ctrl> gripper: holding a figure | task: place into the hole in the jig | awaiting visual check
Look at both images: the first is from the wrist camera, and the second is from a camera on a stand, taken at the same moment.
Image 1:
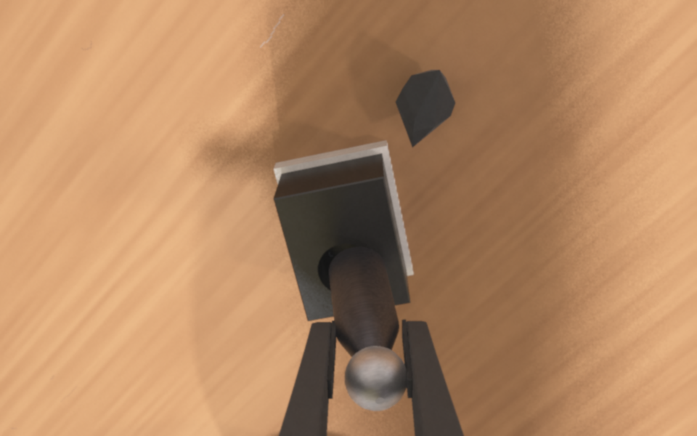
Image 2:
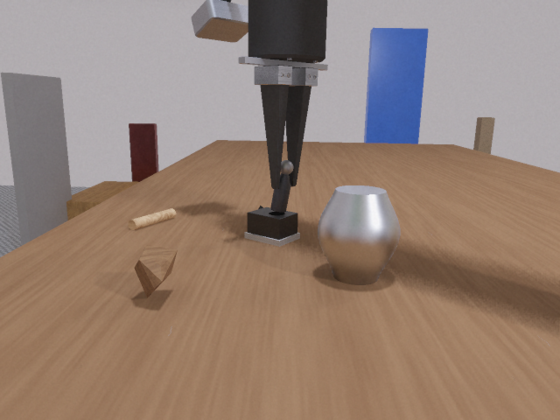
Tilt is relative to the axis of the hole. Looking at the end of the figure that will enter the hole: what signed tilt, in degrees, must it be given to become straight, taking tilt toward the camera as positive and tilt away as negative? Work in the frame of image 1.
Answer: -7°

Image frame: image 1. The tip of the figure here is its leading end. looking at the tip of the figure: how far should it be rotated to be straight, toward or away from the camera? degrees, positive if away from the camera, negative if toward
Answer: +7°

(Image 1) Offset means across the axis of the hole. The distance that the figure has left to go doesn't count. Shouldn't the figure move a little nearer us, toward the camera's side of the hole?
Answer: No

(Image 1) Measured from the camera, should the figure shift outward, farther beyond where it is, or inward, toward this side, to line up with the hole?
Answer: Outward

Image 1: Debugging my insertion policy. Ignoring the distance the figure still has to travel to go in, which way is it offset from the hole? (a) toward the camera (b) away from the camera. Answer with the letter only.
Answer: a

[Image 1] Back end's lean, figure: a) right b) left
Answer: a

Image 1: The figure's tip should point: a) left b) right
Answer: b

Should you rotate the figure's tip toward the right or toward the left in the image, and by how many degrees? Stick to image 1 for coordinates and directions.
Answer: Toward the right, 6°

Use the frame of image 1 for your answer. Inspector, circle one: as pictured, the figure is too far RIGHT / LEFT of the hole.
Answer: Right
